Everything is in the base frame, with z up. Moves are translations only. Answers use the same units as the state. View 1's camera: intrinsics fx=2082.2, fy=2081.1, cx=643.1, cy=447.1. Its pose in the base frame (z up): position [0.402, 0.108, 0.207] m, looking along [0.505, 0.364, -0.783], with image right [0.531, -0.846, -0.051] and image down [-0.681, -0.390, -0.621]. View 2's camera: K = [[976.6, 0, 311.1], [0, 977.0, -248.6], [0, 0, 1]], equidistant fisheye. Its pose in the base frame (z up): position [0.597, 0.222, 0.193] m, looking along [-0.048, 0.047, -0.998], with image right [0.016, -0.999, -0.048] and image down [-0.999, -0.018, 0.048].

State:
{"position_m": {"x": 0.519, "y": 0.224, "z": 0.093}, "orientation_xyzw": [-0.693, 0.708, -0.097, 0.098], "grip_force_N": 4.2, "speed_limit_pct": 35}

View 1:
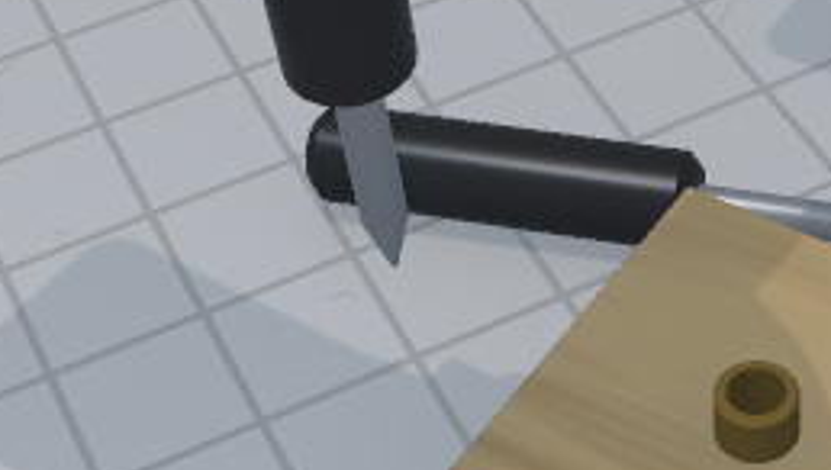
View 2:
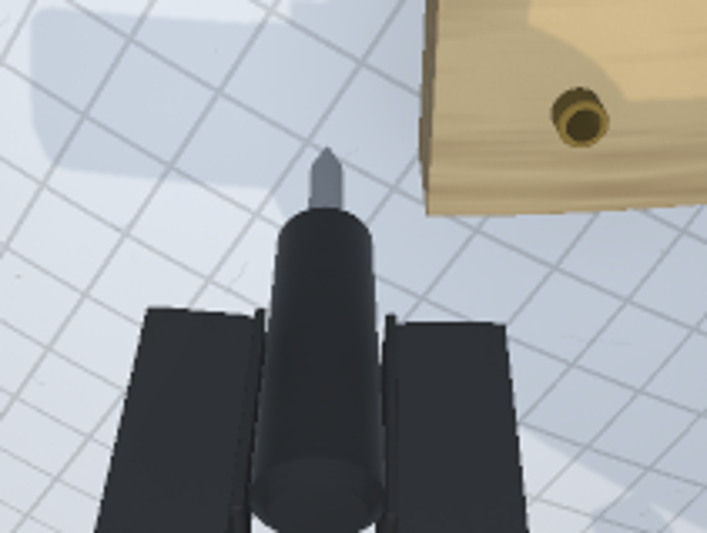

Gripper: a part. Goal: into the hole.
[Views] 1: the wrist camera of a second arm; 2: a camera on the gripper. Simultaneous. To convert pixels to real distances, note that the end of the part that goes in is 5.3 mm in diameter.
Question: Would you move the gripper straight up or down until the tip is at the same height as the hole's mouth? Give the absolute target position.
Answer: {"x": 0.519, "y": 0.224, "z": 0.093}
